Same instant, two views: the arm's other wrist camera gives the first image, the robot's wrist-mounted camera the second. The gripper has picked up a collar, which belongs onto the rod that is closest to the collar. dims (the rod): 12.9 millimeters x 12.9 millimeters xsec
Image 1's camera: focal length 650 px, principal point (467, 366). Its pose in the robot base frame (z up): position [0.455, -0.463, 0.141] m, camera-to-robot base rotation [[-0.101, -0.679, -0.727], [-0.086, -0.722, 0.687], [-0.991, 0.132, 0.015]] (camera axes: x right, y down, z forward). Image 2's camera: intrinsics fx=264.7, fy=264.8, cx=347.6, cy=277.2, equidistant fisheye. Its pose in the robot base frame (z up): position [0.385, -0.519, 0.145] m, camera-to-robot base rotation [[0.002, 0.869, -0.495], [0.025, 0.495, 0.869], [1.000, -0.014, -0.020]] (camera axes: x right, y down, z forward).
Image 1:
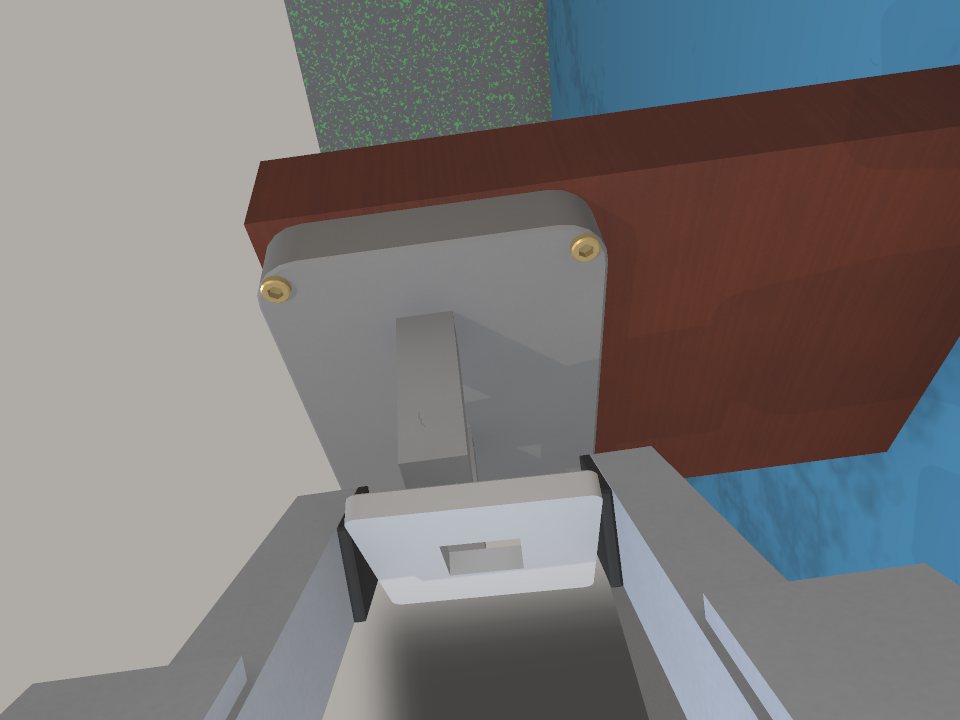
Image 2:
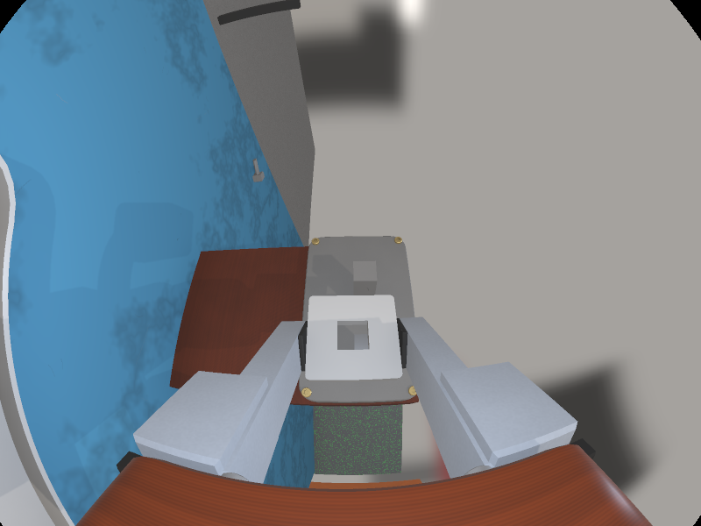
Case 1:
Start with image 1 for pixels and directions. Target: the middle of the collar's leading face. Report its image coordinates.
(481, 533)
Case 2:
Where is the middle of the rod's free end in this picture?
(437, 478)
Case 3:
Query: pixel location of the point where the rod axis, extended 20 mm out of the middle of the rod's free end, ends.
(444, 578)
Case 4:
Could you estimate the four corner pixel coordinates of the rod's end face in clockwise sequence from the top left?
(398, 463), (467, 454), (474, 492), (409, 501)
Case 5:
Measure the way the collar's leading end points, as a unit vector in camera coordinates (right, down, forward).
[-0.06, -0.78, 0.62]
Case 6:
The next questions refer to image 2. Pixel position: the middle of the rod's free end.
(367, 346)
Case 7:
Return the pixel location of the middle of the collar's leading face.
(352, 338)
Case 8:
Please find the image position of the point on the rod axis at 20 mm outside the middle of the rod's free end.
(369, 334)
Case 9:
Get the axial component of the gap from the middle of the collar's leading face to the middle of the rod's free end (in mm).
12.4 mm
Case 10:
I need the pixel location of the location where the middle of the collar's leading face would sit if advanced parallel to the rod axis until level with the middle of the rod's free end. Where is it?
(352, 345)
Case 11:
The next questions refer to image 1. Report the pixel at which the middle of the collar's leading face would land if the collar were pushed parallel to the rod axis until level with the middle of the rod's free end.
(475, 475)
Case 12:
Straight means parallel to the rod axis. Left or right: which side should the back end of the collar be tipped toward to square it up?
Right
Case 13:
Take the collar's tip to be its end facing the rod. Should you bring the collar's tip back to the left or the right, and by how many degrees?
The left, 2°
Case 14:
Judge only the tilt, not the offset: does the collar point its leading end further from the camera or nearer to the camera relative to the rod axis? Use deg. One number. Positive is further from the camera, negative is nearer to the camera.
-5
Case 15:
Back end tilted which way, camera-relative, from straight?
Away from the camera.
